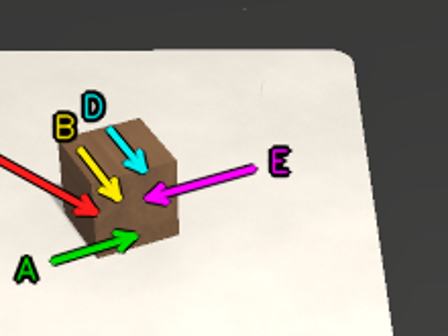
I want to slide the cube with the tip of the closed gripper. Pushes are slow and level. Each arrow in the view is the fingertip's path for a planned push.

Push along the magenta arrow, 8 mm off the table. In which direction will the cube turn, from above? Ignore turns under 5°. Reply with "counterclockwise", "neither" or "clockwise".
neither
